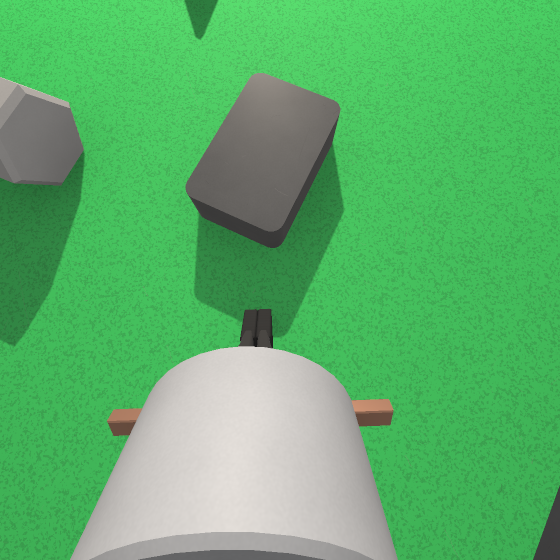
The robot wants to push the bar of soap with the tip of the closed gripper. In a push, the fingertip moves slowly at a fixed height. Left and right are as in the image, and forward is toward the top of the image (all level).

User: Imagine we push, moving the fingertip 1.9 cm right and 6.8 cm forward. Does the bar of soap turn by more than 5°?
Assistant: Yes
